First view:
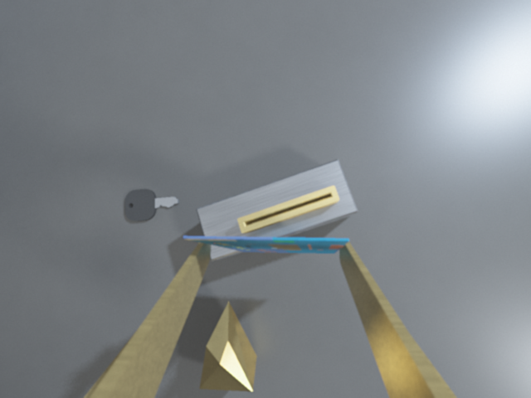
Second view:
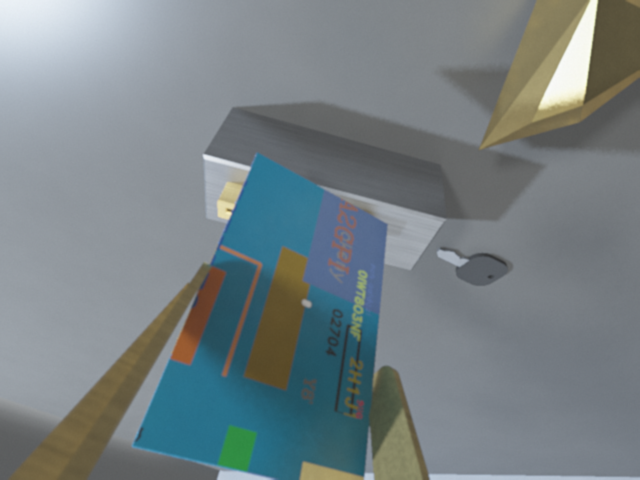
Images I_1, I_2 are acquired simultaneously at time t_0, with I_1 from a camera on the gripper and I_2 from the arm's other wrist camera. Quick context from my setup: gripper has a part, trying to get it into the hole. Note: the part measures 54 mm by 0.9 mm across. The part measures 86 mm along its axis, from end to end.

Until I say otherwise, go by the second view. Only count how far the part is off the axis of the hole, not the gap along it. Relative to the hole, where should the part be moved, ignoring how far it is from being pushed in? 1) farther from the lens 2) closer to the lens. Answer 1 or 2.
1
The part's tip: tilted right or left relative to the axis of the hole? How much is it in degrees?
0.5° right
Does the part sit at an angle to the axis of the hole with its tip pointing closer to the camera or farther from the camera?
closer
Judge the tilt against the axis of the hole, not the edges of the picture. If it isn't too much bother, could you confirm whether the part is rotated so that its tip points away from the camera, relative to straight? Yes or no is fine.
No
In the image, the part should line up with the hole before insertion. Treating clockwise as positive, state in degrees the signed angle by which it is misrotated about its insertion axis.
+19.1°
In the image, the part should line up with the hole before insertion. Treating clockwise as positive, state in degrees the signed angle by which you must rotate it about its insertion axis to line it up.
-19.1°
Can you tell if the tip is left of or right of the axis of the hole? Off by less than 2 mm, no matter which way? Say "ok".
right
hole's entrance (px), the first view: (287, 209)
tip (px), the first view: (287, 252)
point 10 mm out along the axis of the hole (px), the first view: (286, 207)
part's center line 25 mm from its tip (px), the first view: (283, 249)
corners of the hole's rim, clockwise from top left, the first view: (244, 222), (330, 192), (331, 196), (245, 225)
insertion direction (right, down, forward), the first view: [0.13, 0.12, 0.98]
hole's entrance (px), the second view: (294, 228)
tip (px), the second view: (326, 190)
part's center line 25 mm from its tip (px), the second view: (313, 248)
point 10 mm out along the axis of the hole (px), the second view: (289, 246)
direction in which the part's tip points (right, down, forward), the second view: [0.17, -0.79, 0.58]
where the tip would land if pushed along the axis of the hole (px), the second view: (326, 189)
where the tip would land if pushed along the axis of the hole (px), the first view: (287, 252)
